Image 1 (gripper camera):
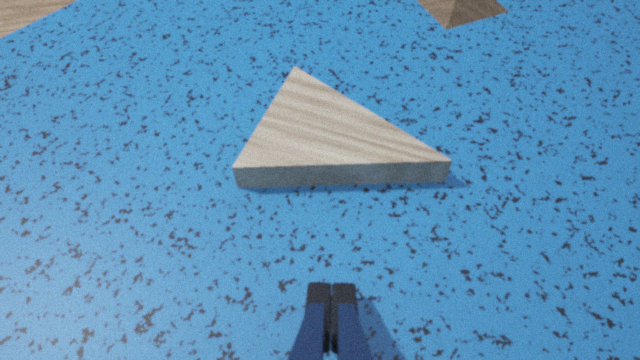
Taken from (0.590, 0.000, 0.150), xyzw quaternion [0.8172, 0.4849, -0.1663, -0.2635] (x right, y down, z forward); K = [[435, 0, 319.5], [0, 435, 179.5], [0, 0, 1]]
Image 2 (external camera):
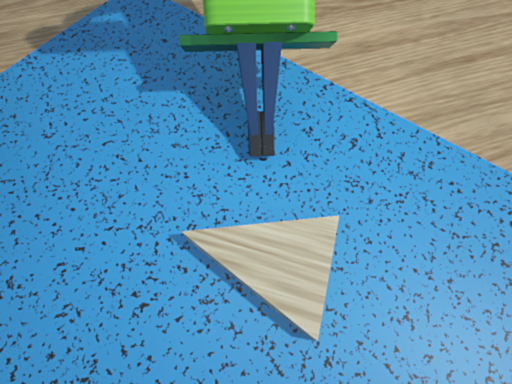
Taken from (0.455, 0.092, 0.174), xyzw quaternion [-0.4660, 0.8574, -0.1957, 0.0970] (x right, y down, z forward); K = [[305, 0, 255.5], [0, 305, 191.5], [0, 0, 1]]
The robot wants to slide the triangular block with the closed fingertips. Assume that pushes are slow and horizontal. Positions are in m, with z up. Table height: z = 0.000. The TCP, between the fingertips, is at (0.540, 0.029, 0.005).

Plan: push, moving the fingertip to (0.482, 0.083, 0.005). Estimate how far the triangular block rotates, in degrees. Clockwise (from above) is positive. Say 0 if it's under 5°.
-37

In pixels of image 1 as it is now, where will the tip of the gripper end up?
(372, 129)

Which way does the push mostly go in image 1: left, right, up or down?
up

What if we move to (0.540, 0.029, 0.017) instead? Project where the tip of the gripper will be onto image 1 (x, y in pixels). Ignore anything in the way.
(331, 277)
